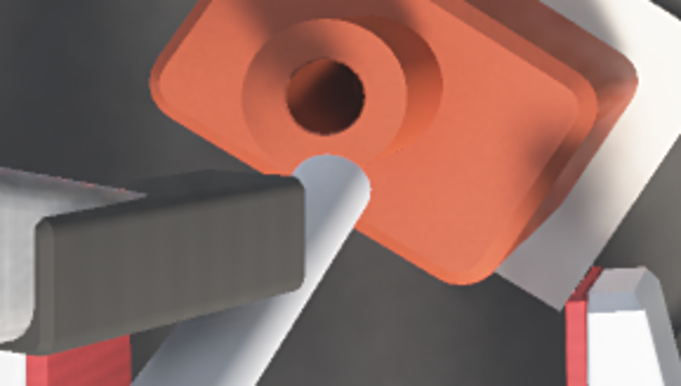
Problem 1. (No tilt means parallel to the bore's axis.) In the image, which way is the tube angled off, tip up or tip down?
Tip up
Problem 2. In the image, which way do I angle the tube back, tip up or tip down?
Tip down
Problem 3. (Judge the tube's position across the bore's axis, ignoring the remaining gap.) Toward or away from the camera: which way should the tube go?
Away from the camera
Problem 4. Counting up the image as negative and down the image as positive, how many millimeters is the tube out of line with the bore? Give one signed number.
+8.7 mm
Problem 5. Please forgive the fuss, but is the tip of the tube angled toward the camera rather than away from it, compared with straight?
Yes
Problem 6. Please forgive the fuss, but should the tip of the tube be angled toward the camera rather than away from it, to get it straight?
No
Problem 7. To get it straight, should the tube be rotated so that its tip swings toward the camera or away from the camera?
Away from the camera
